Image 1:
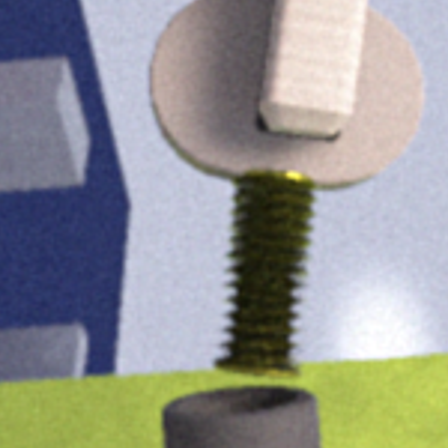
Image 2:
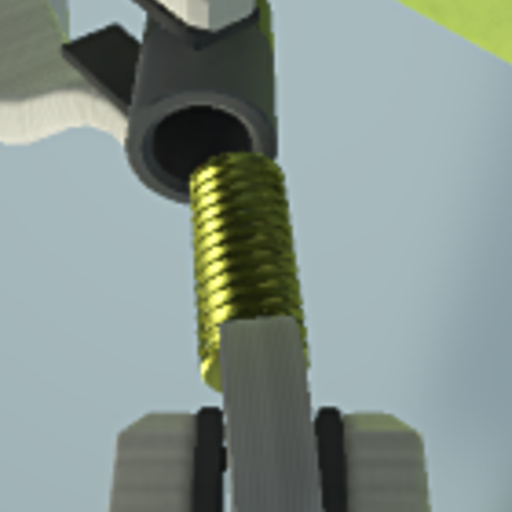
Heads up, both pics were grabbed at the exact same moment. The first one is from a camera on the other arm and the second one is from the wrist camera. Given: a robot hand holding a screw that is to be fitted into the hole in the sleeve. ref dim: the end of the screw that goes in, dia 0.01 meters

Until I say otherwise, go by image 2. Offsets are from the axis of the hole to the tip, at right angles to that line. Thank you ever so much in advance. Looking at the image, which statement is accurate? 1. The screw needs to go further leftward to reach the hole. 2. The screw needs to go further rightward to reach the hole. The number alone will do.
1
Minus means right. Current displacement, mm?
-3.8 mm
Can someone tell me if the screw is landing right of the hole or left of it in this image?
It's landing right of it.
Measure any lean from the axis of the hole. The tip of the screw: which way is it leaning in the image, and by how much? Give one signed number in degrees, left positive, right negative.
5.3°
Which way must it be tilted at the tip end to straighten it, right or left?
right
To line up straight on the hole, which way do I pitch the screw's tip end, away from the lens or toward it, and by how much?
Away from the lens, 10.5°
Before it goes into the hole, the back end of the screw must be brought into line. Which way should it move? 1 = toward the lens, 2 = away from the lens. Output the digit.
1
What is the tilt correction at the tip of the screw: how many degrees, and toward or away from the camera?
10.5° away from the camera
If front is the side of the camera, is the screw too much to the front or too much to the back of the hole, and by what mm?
Too much to the back, 2.1 mm.
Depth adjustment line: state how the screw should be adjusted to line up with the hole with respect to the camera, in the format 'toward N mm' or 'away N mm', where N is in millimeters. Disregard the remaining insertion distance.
toward 2.1 mm
